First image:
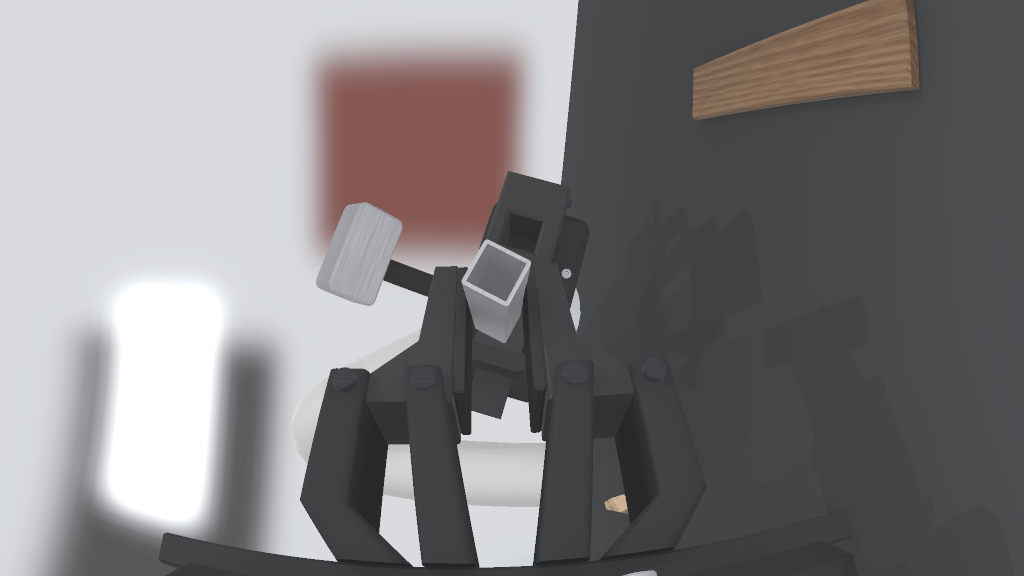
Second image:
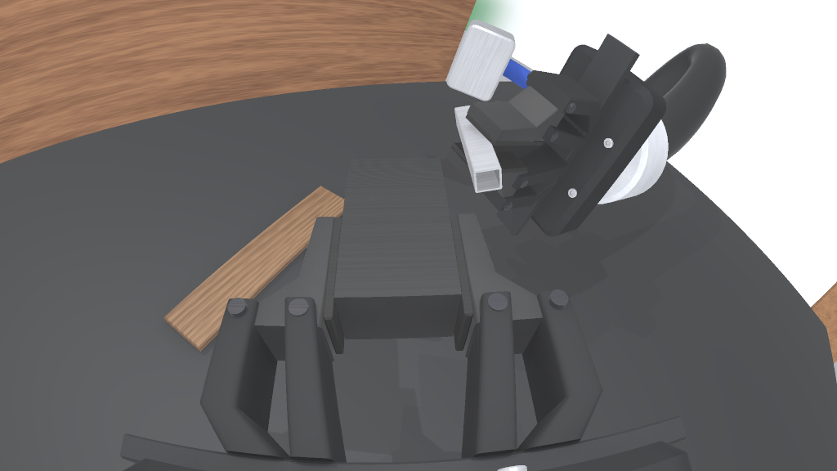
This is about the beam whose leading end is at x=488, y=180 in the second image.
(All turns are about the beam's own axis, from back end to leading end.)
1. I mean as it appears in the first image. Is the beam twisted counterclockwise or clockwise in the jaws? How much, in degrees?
30° clockwise
